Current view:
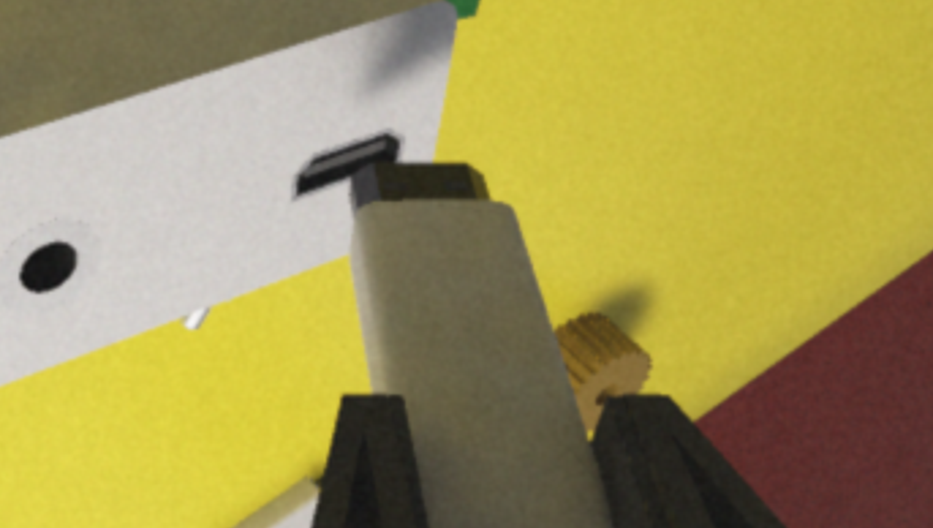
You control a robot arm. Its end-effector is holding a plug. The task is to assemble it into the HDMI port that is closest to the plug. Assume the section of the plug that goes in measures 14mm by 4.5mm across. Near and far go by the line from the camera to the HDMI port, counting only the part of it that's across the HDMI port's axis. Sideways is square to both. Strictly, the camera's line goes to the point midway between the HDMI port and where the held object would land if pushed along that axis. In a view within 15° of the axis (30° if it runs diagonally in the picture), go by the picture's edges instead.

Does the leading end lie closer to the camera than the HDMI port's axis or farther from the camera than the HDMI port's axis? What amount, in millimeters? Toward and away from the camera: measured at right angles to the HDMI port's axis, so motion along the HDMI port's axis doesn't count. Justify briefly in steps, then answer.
Leading end at [416, 176], HDMI port at [349, 161]
Gap along the axis ≈ 11.8 mm
Pushed straight in, it lands at [352, 120]
Its miss has a component of 25.8 px closer to the camera
Scale that way ≈ 5.49 px/mm
Offset = 25.8 / 5.49 = 4.7 mm
Final answer: closer, 4.7 mm

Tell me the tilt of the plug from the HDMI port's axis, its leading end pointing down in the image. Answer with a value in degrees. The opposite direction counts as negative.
-21

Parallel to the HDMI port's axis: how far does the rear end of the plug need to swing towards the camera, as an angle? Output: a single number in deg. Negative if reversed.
-18
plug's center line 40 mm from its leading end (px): [489, 476]
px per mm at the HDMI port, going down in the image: 8.7
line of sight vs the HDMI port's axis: 52°
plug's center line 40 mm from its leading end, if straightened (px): [700, 430]
